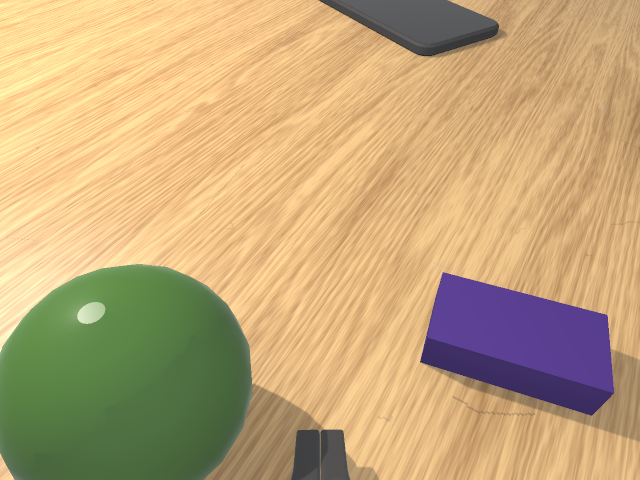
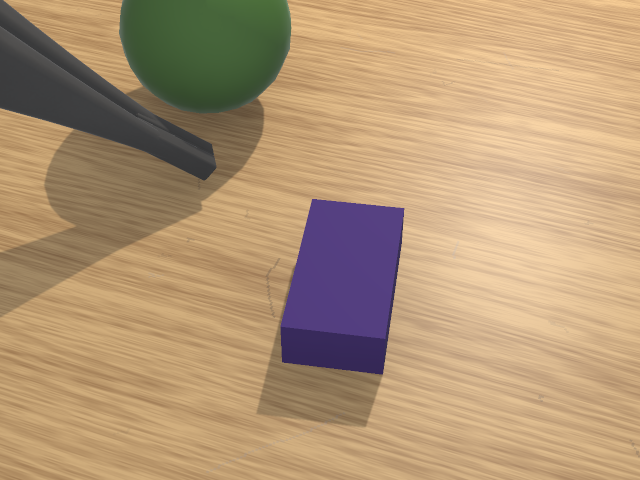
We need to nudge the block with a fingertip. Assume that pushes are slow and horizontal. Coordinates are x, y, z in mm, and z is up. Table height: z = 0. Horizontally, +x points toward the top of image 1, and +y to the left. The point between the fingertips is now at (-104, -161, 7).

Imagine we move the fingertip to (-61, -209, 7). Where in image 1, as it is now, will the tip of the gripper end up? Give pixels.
(460, 311)

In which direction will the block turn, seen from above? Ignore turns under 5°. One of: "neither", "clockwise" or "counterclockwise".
clockwise
